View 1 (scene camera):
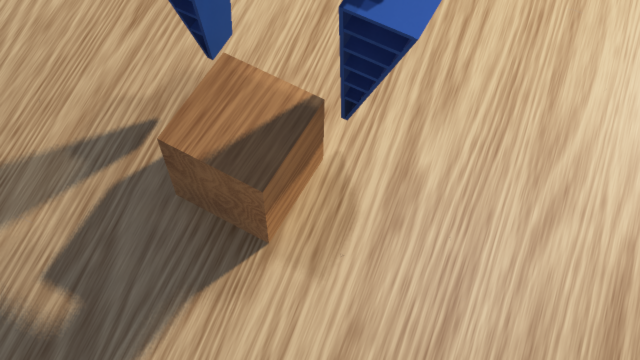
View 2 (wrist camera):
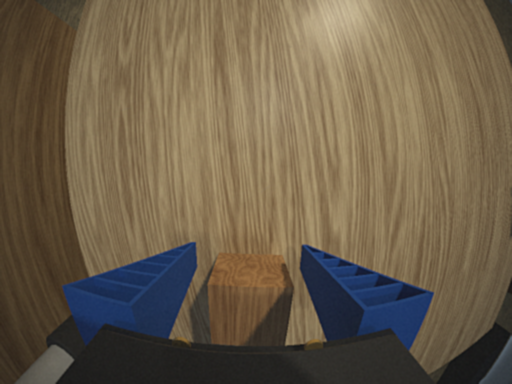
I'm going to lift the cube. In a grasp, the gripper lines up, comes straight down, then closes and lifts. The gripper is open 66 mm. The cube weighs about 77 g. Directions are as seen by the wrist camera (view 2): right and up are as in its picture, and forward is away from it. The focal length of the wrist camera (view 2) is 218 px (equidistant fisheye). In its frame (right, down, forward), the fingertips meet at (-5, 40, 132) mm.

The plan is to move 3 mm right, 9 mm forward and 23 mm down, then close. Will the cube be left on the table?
No

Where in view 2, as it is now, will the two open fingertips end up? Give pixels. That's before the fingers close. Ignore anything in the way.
(205, 282) and (300, 283)

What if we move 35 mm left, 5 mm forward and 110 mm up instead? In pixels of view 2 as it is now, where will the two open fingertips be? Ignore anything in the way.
(155, 94) and (246, 90)

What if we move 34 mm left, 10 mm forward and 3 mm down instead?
(155, 251) and (247, 257)
